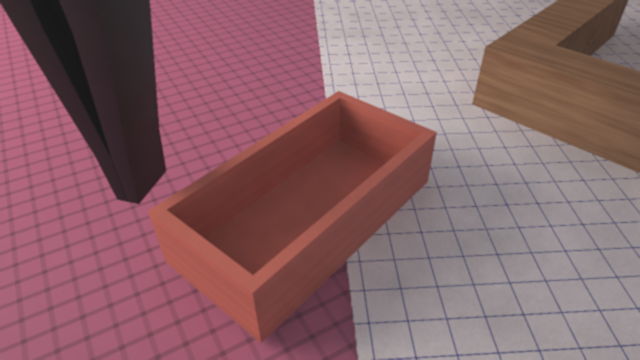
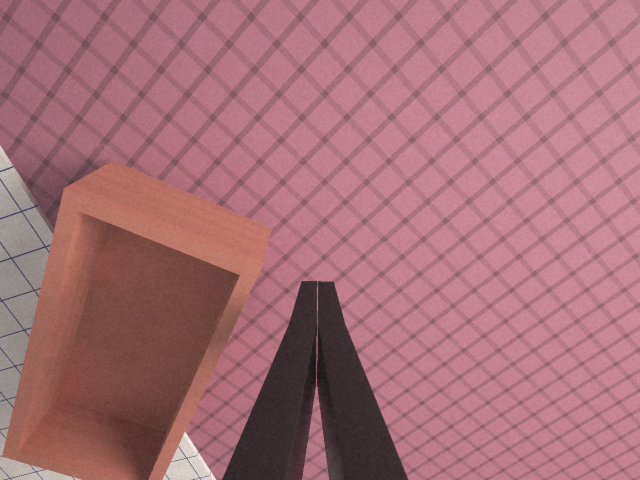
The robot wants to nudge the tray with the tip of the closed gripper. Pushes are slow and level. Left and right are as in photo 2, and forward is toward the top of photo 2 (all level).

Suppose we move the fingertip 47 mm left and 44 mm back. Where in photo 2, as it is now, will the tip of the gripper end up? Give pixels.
(166, 428)

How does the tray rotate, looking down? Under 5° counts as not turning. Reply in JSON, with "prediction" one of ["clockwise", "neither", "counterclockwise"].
{"prediction": "clockwise"}

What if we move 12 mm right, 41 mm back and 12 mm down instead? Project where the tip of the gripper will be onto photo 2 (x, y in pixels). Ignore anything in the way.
(352, 393)
